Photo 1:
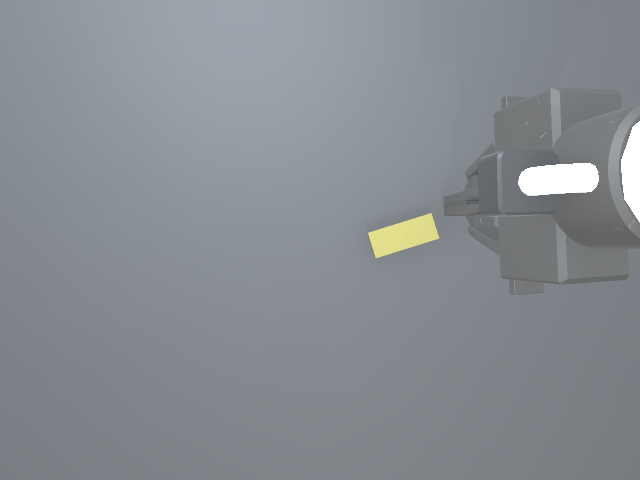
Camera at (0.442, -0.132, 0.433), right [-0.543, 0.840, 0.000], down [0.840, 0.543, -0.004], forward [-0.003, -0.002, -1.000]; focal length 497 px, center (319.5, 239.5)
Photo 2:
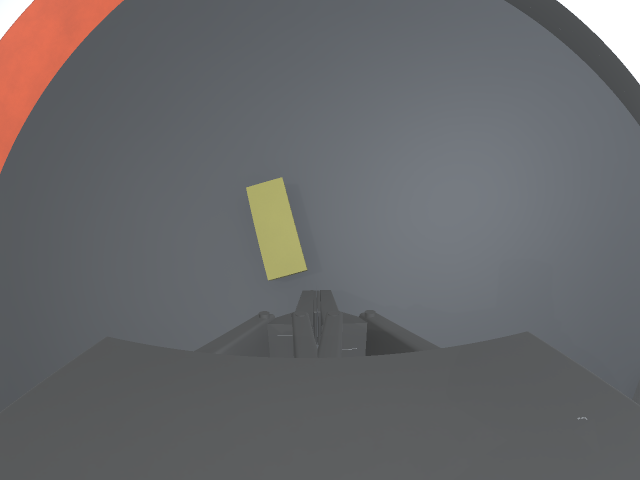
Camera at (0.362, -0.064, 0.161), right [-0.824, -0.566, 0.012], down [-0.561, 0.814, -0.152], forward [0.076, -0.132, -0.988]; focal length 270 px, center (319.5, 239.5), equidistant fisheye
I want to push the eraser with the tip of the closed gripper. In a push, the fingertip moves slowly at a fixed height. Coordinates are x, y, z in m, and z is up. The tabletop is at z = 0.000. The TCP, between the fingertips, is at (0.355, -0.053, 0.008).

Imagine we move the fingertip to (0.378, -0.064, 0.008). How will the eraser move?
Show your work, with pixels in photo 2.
The push goes from (317, 304) to (295, 265).
In photo 2, it goes mostly up.
The center of mass is at (276, 229).
The push's line passes through the center of mass.
Pushing up, through the center of mass, slides it with almost no turn.
Answer: It slides along with almost no turn.

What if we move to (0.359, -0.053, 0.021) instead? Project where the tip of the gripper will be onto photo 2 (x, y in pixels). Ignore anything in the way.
(309, 301)

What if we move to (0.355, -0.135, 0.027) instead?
(401, 179)

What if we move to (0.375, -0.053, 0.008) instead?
(287, 284)
